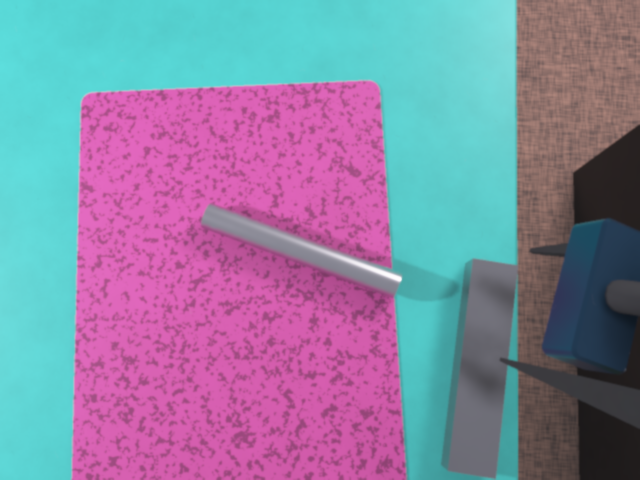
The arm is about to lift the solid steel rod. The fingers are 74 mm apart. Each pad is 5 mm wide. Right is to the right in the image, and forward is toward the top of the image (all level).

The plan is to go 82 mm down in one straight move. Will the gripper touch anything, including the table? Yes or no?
Yes
